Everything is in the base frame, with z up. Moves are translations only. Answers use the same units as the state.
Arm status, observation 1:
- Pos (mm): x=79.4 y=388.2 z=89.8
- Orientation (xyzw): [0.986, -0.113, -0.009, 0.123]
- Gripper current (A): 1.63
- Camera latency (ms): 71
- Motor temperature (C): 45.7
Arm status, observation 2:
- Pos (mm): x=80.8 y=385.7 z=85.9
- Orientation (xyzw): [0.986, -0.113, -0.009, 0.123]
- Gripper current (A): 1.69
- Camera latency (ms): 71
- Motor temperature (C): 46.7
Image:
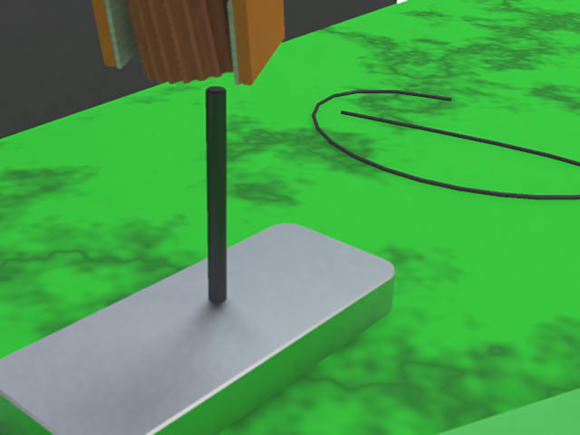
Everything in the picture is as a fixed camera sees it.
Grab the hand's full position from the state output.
x=80.8 y=385.7 z=85.9

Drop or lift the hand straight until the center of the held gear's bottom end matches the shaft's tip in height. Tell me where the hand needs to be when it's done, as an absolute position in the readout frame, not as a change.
x=80.8 y=385.7 z=78.8

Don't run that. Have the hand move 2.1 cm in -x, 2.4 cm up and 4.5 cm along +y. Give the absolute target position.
x=59.8 y=430.7 z=109.9
